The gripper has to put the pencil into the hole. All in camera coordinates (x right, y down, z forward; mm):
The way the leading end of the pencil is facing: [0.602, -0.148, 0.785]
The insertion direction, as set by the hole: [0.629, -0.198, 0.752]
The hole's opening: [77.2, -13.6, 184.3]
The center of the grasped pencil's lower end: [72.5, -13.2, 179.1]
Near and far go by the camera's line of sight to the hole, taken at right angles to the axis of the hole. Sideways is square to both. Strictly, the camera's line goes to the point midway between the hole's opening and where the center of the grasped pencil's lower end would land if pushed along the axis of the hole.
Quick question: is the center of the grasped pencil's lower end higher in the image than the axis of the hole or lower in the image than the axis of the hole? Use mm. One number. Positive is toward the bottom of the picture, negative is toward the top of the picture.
-1.0

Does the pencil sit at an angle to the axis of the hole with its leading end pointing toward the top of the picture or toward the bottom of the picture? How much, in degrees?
down, 2°

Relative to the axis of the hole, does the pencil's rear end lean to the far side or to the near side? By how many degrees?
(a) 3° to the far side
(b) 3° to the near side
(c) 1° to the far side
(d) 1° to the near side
b
